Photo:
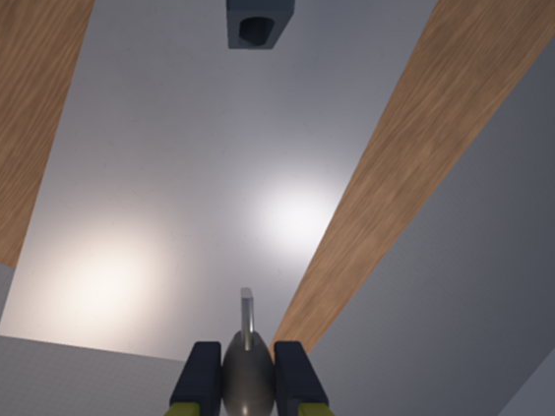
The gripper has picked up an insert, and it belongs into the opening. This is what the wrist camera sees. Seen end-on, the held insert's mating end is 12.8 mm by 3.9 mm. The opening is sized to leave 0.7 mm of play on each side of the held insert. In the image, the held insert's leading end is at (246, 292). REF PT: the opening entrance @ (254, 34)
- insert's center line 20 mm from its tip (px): (247, 350)
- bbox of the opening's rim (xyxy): [238, 16, 274, 46]
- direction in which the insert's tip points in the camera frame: [-0.02, -1.00, 0.01]
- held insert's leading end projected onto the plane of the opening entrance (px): (251, 45)

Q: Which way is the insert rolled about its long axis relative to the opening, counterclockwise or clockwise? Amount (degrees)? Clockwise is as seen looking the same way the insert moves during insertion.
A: 0.3 degrees counterclockwise

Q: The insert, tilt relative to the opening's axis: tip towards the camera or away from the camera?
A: away

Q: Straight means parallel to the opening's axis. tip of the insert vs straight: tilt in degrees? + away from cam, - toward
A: +28.1°

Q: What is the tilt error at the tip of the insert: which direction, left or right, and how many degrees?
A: Left, 2.3°

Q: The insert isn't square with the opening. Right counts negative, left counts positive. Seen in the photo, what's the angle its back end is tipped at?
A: -2.3°

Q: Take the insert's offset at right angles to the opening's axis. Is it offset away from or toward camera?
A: Away

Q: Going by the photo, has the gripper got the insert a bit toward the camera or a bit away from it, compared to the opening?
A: A bit away from the camera, 6.0 mm.
